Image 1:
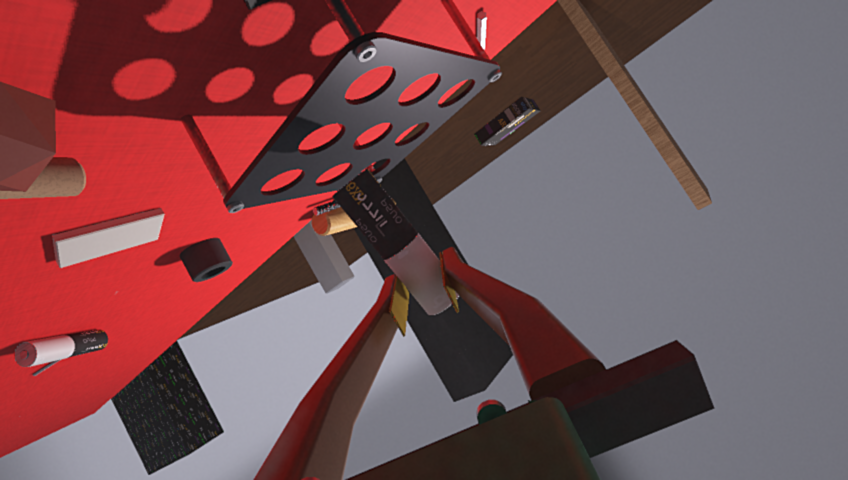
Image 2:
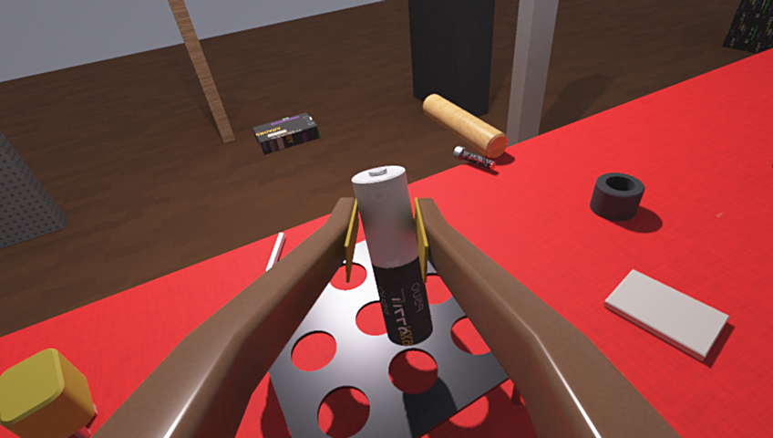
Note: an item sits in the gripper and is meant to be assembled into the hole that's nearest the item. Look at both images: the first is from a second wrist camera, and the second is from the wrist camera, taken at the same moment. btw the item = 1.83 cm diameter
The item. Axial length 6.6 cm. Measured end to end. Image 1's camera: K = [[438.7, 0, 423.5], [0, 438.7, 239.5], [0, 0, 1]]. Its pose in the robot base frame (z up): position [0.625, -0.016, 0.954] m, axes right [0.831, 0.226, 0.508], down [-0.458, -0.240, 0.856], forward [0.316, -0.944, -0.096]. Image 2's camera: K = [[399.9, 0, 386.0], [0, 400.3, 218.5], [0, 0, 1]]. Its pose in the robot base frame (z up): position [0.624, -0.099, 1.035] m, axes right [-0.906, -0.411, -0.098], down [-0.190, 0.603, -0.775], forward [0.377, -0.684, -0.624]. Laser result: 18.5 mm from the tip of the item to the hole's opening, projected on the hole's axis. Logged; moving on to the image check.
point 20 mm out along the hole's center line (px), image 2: [410, 341]
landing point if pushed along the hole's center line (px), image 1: [327, 143]
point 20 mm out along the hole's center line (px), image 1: [347, 182]

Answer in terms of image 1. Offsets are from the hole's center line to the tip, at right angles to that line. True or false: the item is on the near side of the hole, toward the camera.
False

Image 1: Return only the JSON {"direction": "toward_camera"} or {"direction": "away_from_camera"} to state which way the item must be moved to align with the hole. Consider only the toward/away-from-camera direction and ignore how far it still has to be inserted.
{"direction": "toward_camera"}
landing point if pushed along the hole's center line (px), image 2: [412, 357]
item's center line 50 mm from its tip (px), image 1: [423, 275]
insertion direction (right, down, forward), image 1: [-0.51, -0.86, 0.10]

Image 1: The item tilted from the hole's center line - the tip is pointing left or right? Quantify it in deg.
left, 9 deg

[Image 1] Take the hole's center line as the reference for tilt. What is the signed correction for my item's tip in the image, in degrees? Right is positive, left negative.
9°
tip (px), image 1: [349, 181]
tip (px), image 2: [410, 331]
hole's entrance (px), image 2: [413, 369]
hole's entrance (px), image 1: [322, 139]

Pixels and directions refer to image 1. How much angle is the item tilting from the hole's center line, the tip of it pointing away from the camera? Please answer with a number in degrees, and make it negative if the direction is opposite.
-16

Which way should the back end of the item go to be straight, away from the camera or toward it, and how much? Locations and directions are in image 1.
Toward the camera, 16 degrees.

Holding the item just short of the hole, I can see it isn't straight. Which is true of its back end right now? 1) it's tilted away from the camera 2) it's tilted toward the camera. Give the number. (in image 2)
1
